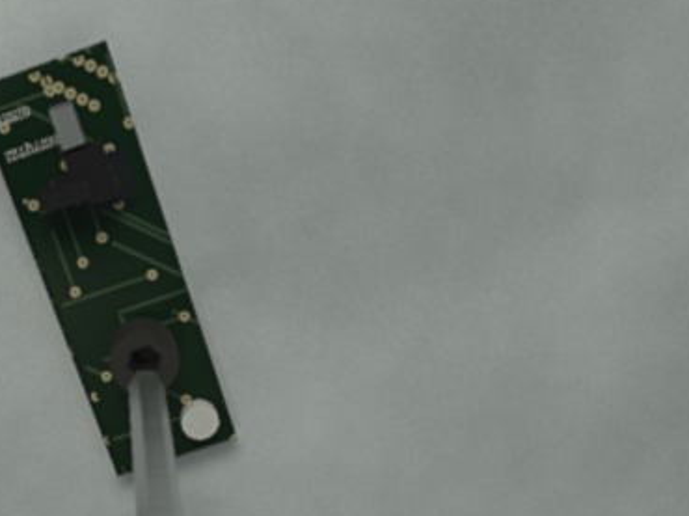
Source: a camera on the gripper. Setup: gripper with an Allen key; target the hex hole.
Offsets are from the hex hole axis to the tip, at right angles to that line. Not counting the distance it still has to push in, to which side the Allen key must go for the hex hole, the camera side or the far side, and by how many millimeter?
To the far side, 3 mm.
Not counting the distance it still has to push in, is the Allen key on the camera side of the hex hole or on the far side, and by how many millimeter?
On the camera side, 3 mm.
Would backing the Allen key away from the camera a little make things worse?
No
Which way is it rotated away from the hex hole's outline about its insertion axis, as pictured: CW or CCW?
CW
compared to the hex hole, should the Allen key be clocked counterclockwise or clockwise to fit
counterclockwise
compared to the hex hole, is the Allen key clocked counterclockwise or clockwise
clockwise
